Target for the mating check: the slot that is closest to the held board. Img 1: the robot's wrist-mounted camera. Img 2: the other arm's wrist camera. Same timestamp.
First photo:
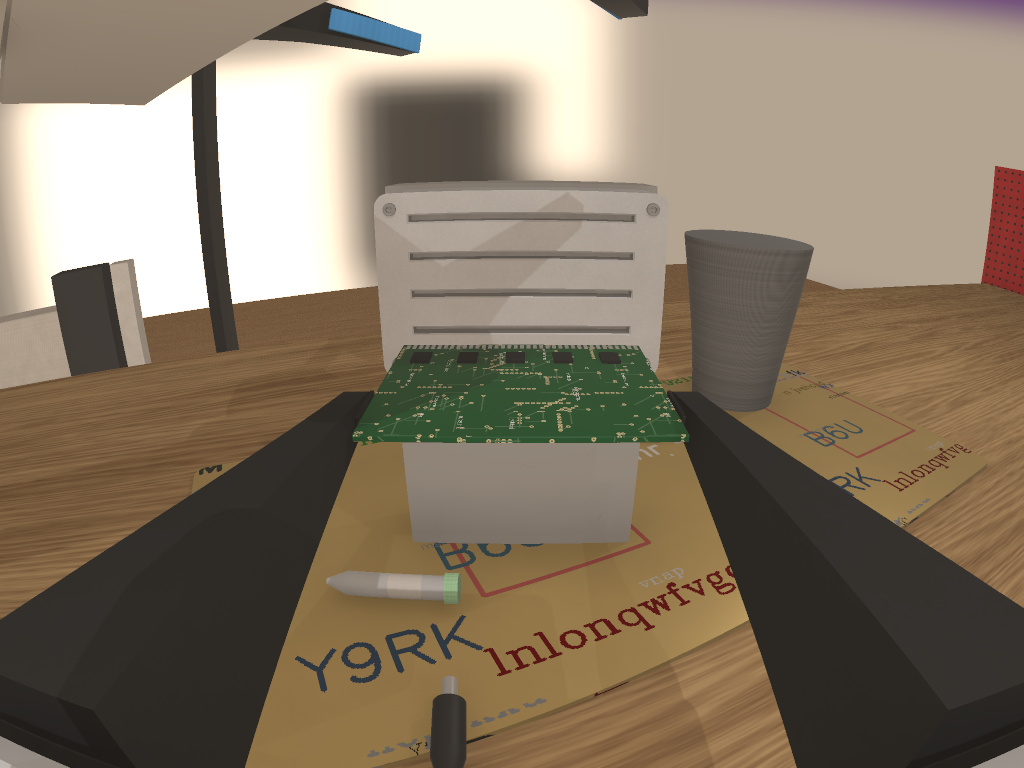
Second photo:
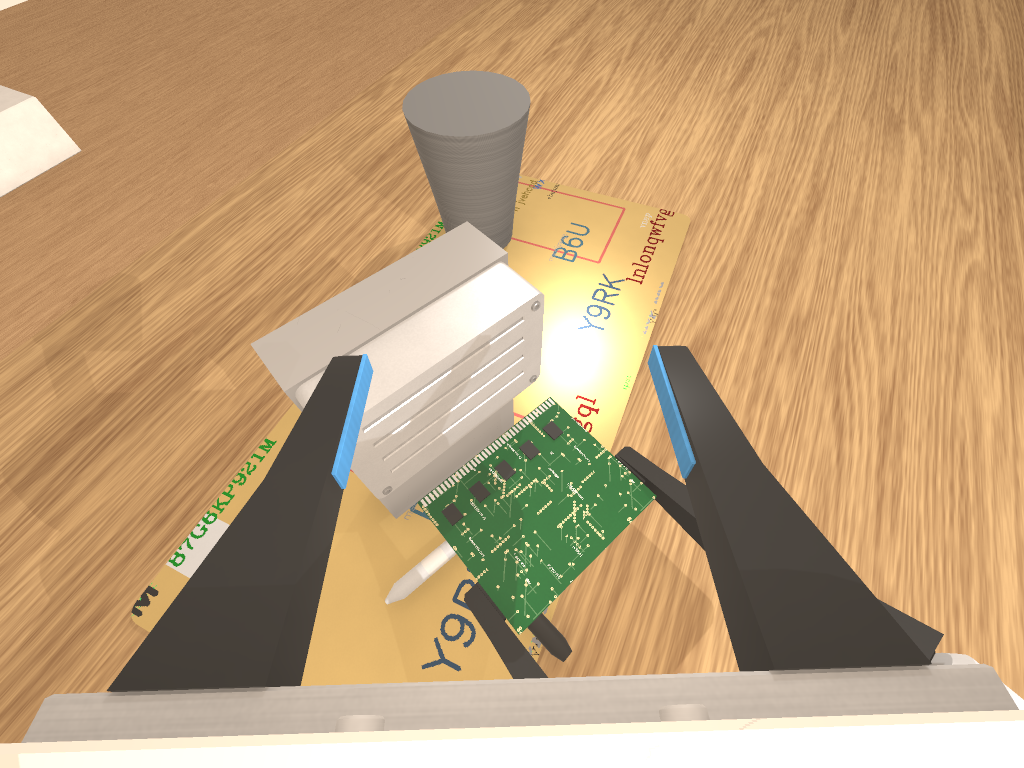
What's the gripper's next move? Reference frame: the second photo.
It's lined up and straight, so slide it straight in.
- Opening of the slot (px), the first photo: x=521, y=330
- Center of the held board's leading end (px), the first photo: x=521, y=346
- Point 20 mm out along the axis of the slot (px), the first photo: x=521, y=348
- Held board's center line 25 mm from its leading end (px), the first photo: x=520, y=375
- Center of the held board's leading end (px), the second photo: x=487, y=446
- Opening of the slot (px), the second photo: x=461, y=418
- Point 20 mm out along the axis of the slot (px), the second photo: x=489, y=448
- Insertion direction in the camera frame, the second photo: [-0.66, -0.63, 0.41]
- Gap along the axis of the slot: 18.8 mm
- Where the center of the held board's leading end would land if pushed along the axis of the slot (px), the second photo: x=461, y=418
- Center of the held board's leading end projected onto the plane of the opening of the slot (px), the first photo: x=521, y=330
